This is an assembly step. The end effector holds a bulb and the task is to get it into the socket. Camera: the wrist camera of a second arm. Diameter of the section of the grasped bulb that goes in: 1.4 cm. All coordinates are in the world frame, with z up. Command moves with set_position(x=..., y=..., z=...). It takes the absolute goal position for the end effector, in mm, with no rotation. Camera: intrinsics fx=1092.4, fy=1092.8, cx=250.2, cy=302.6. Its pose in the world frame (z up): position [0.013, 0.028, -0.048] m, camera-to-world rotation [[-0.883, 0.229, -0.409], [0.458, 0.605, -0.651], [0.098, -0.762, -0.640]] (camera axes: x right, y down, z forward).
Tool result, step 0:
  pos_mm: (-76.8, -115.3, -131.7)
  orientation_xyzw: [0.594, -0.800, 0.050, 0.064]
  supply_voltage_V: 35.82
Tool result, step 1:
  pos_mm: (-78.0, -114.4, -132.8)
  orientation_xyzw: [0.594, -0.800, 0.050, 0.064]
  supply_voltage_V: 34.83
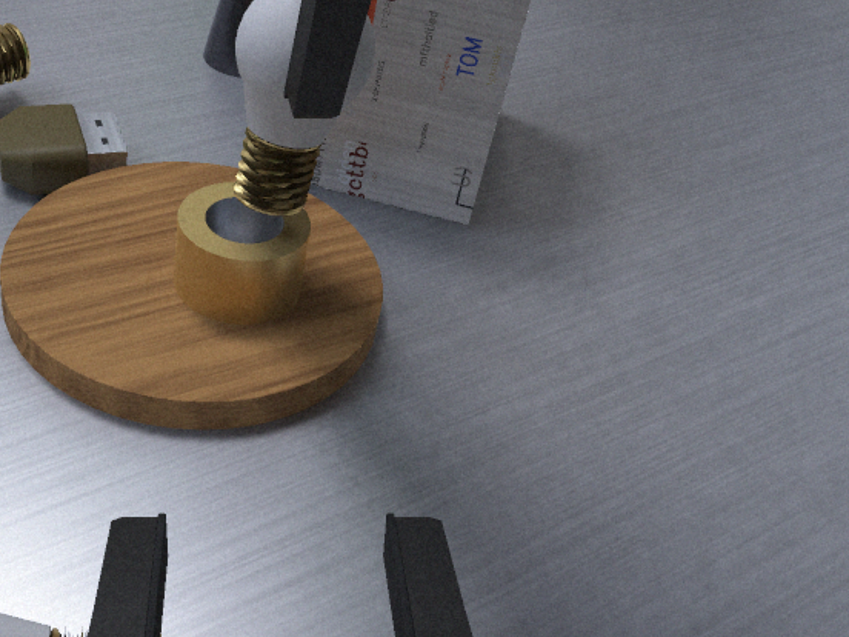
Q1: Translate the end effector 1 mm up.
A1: set_position(x=-78.0, y=-114.4, z=-131.8)

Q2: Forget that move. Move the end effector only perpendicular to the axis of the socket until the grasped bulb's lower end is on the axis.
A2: set_position(x=-74.0, y=-115.5, z=-132.8)

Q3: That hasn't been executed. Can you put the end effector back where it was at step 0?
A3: set_position(x=-76.8, y=-115.3, z=-131.7)

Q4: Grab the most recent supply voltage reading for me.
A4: 34.83 V
